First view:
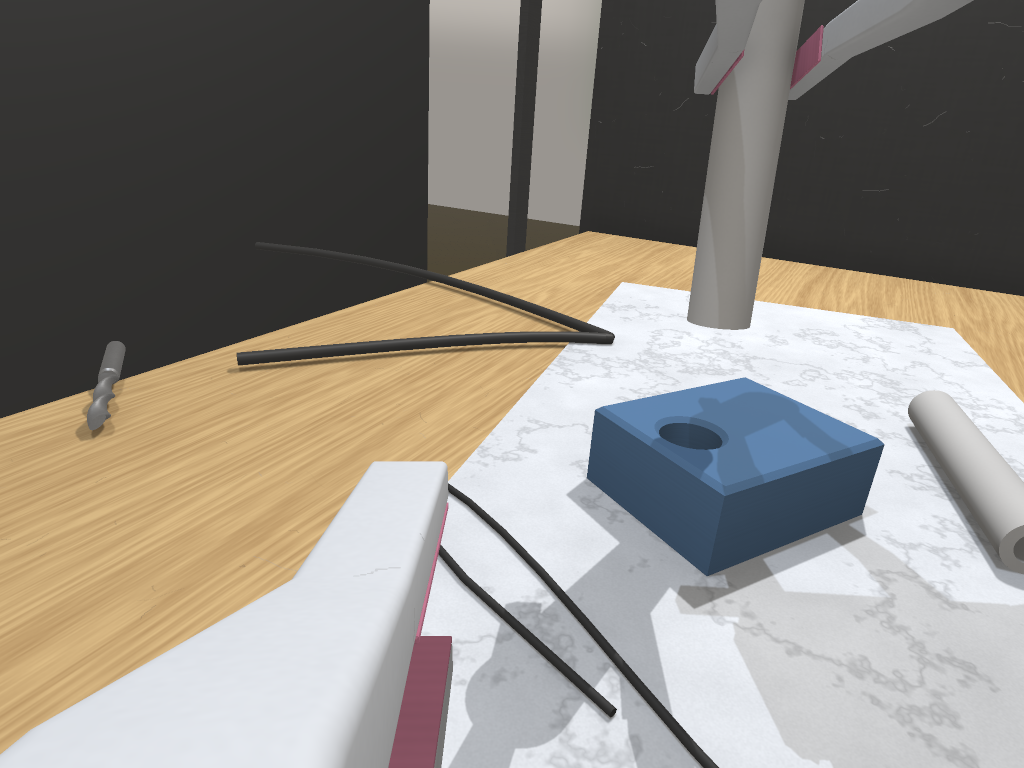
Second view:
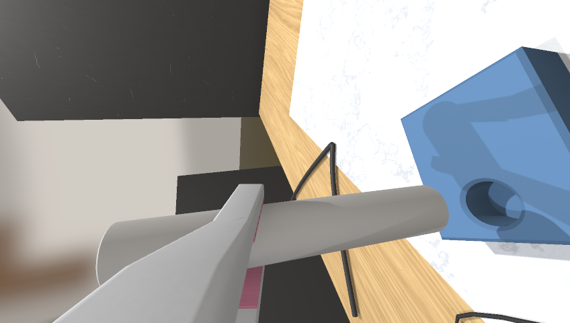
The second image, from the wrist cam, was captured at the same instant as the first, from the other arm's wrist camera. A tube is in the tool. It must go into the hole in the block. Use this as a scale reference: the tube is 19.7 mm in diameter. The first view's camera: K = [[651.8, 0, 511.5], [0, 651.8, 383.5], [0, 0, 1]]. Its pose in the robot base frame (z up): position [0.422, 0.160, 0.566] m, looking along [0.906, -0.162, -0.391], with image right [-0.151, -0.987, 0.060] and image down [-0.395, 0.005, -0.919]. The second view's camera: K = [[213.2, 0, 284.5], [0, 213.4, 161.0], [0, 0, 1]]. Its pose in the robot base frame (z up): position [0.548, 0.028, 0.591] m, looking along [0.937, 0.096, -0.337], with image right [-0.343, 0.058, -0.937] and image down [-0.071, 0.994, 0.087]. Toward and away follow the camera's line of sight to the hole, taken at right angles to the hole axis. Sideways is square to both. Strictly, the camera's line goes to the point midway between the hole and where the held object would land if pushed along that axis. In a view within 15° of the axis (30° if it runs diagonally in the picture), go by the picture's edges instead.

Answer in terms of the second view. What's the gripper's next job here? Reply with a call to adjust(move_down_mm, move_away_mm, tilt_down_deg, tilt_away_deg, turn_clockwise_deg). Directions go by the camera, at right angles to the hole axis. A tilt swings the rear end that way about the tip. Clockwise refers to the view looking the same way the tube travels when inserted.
adjust(4.3, -0.6, 3, -5, 0)
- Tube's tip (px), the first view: (718, 322)
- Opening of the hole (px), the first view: (691, 432)
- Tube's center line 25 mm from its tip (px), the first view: (730, 244)
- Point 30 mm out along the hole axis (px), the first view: (706, 349)
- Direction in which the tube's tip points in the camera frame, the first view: [-0.05, 0.95, 0.30]
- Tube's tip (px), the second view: (425, 208)
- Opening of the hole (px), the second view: (488, 204)
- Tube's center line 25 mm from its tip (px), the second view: (375, 216)
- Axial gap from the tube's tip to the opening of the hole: 38.1 mm
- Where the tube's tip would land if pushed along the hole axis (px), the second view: (482, 195)
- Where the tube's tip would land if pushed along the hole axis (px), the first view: (697, 428)
